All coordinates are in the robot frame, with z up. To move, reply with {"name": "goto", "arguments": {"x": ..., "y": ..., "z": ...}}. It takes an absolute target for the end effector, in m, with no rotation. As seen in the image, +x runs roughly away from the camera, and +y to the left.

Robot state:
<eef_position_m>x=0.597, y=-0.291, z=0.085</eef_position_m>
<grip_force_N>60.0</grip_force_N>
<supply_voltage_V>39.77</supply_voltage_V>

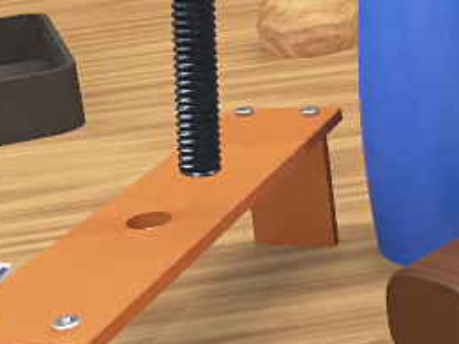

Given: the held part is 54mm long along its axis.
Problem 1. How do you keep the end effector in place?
{"name": "goto", "arguments": {"x": 0.597, "y": -0.291, "z": 0.085}}
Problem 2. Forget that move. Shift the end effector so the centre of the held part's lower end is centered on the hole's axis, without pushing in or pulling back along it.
{"name": "goto", "arguments": {"x": 0.595, "y": -0.281, "z": 0.085}}
